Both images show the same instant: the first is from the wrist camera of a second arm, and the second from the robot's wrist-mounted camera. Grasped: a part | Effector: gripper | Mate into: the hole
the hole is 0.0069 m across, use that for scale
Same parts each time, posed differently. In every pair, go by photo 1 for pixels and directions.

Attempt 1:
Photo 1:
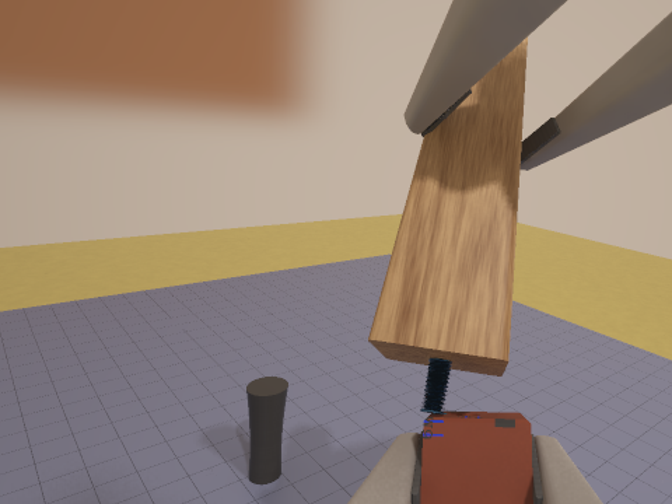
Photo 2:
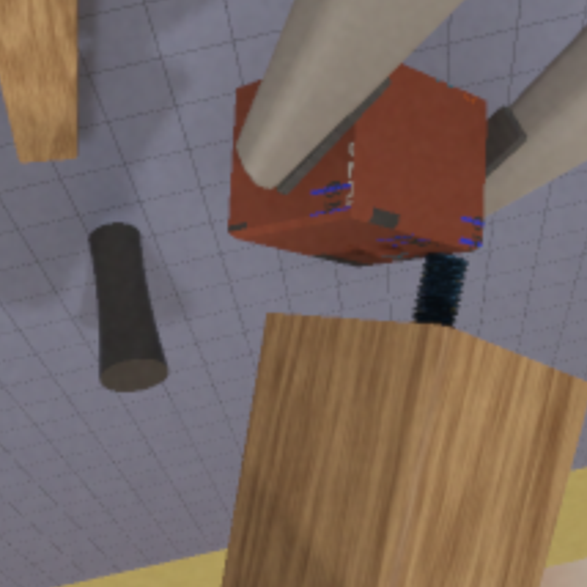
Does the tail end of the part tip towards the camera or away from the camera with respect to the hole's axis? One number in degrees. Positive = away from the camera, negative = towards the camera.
+6

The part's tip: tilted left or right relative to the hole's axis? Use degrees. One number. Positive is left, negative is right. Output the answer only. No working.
+8
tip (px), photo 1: [432, 413]
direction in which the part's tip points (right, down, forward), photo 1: [-0.15, 0.90, -0.42]

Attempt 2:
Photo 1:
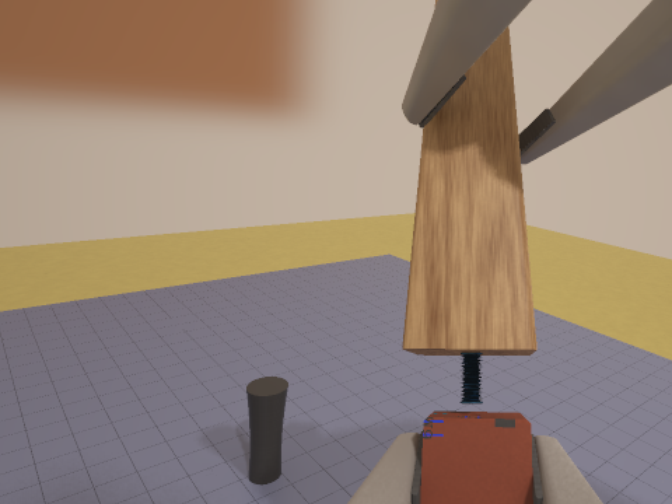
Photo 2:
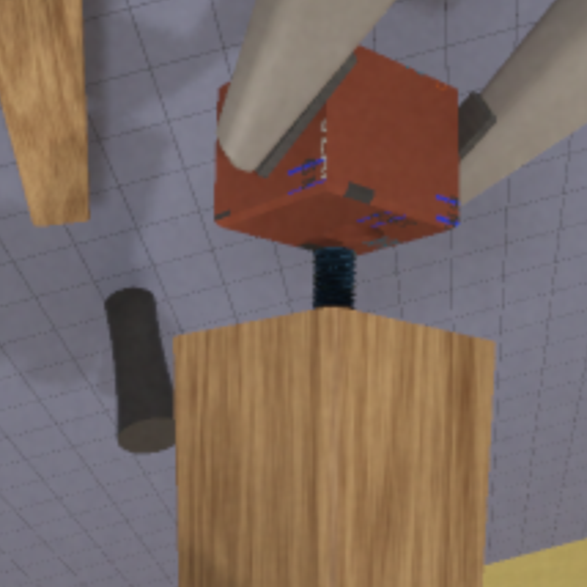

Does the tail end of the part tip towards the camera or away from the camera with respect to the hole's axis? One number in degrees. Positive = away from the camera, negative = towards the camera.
+1

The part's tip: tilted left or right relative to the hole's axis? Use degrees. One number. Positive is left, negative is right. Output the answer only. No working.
-1
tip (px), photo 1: [471, 403]
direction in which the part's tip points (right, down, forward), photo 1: [-0.01, 0.94, -0.33]

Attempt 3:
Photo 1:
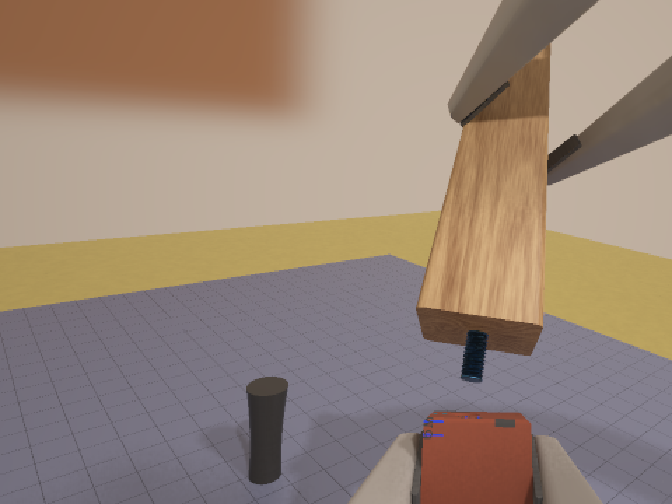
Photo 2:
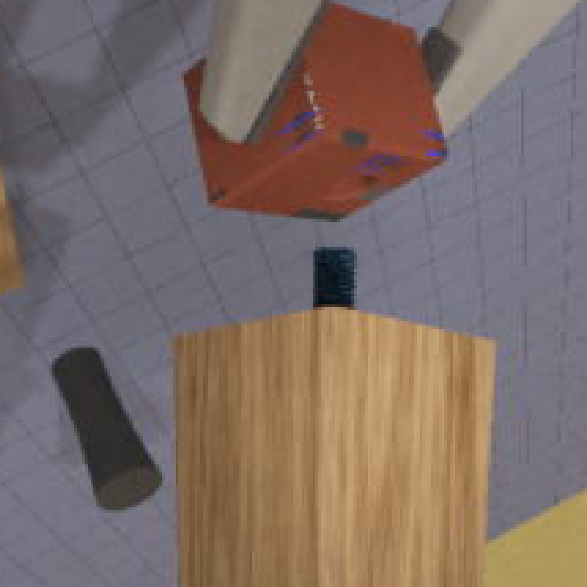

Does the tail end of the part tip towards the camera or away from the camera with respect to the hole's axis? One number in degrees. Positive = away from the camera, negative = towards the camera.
+12

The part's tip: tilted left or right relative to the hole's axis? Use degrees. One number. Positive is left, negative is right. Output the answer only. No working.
+8
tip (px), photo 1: [471, 380]
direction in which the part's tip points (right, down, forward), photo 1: [-0.16, 0.86, -0.49]

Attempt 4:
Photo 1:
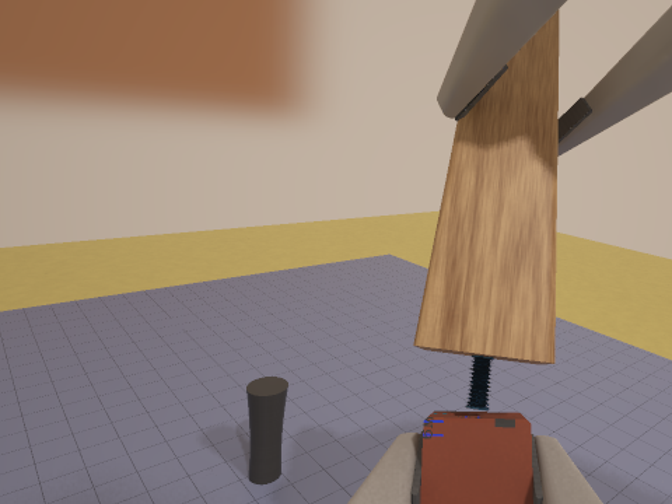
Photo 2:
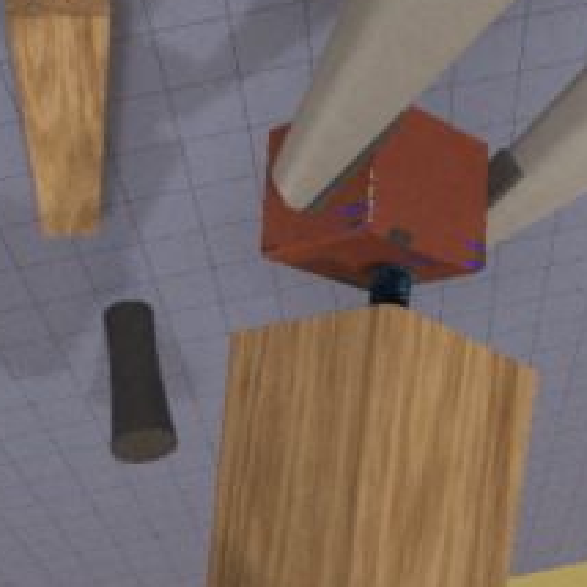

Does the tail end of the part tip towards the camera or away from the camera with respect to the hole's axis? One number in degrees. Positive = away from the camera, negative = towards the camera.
0

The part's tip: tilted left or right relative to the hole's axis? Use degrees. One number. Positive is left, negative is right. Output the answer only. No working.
+6
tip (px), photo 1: [477, 408]
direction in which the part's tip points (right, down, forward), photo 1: [-0.12, 0.94, -0.31]
